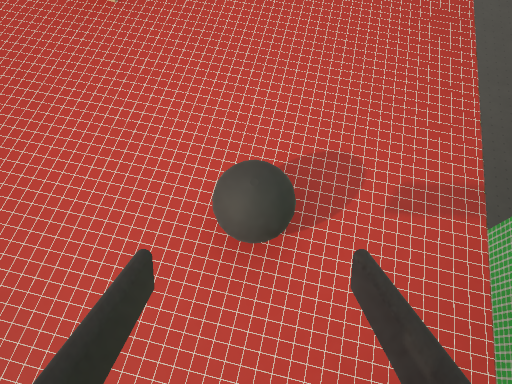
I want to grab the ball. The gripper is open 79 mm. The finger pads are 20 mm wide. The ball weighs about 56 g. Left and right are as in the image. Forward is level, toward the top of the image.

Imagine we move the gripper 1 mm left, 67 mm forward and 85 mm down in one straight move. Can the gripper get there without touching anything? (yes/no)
yes
